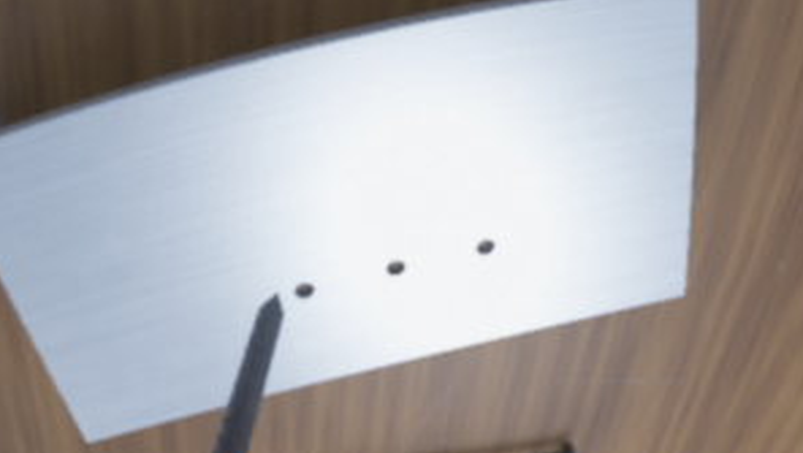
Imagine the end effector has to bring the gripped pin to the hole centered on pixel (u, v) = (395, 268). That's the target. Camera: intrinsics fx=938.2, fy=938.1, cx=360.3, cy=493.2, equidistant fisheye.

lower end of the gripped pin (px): (277, 293)
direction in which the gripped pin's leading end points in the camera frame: [0.07, -0.66, 0.75]
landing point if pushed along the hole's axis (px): (253, 165)
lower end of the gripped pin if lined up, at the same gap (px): (444, 403)

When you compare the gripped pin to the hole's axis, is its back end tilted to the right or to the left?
left

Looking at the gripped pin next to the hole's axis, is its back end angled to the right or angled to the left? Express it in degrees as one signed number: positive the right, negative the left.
-12

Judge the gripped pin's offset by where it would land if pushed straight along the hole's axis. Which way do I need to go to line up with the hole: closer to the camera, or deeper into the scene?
Deeper into the scene.

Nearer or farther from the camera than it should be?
nearer

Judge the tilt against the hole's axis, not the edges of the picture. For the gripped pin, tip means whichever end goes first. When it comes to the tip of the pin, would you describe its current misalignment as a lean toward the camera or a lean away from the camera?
Away

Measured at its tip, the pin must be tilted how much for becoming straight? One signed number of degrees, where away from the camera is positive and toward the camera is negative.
-10°
